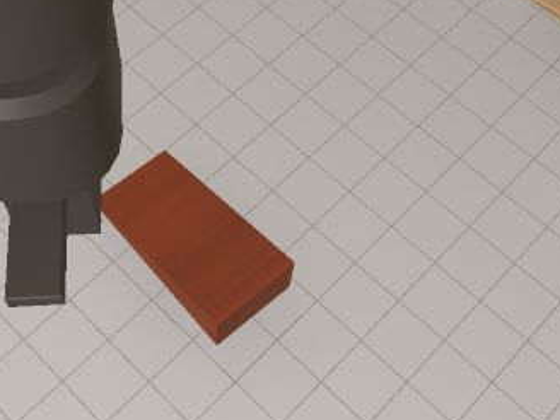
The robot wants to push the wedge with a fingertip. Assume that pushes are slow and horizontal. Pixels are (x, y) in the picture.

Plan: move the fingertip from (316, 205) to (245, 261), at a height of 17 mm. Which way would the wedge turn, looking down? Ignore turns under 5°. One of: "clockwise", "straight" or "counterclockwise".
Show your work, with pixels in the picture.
In the picture, it goes mostly left.
The center of mass is at (205, 254). Projected to the push's height, it's at (205, 245).
The push's line passes below the center of mass.
Pushing left, below the center of mass, turns it clockwise.
Answer: clockwise
